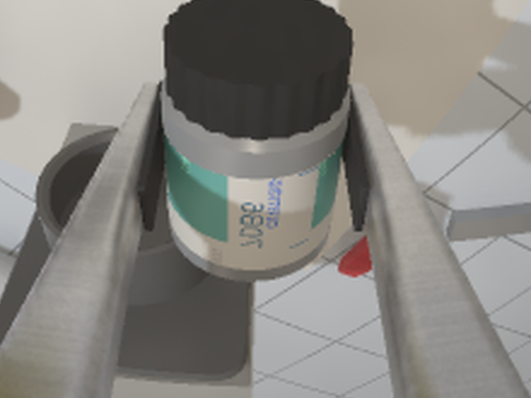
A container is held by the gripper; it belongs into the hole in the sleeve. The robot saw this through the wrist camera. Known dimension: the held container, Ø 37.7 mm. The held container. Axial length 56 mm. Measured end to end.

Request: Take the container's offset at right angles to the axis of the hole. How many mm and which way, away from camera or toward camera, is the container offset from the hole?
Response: 20.1 mm toward the camera.
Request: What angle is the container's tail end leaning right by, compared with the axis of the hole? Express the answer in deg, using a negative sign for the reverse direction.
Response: 2
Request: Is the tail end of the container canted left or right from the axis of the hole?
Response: right
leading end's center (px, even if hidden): [249, 224]
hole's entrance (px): [127, 185]
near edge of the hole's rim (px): [127, 246]
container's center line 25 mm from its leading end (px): [253, 150]
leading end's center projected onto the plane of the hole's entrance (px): [250, 232]
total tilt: 2 degrees
